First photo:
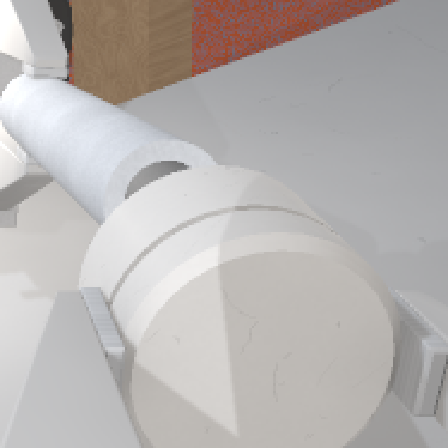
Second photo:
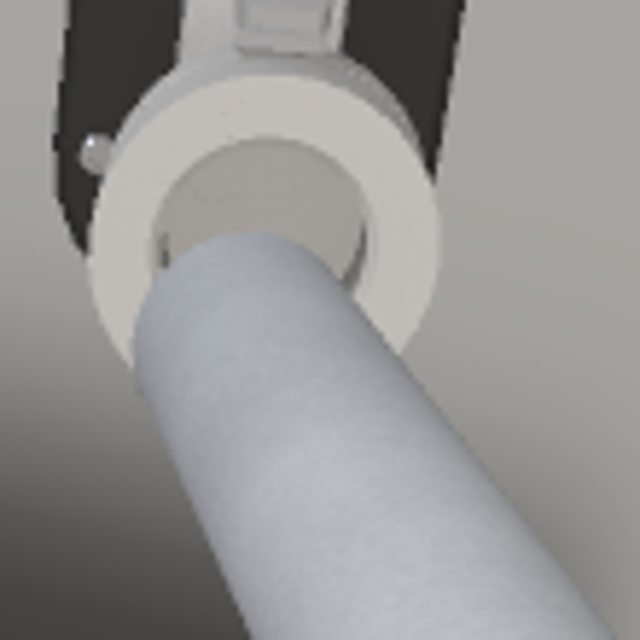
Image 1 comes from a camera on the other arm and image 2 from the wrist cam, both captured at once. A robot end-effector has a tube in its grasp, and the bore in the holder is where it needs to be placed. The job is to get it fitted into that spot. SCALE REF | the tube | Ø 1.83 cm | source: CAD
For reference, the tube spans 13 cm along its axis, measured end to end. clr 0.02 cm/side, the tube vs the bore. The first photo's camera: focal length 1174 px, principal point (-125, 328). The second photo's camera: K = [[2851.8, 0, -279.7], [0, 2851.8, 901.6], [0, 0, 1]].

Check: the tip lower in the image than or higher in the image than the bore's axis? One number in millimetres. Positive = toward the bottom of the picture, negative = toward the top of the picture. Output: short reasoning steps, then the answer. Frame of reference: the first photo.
Tip at (165, 201), bore at (201, 284)
Gap along the axis ≈ 27.3 mm
Pushed straight in, it lands at (217, 273)
Its miss has a component of 10.1 px toward the top of the picture
Scale that way ≈ 7.26 px/mm
Offset = 10.1 / 7.26 = 1.4 mm
Final answer: -1.4
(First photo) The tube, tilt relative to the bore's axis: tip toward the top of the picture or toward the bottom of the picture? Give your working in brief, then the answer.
Tip at (165, 201)
50 mm back along its center line: (97, 153)
If it were straight, that would be at (99, 110)
The difference has a component of 41.6 px toward the bottom of the picture
At about 5.2 px/mm, that's 41.6 / 5.2 = 8.0 mm
Its tail end leans asin(8.0 / 50) = 9° that way, so its tip points toward the top of the picture
Final answer: up
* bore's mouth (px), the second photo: (262, 252)
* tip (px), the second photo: (242, 341)
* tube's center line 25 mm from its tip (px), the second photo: (292, 426)
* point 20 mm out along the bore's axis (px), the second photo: (262, 301)
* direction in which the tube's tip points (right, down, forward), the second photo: [0.01, -0.43, 0.90]
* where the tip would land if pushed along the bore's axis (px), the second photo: (244, 271)
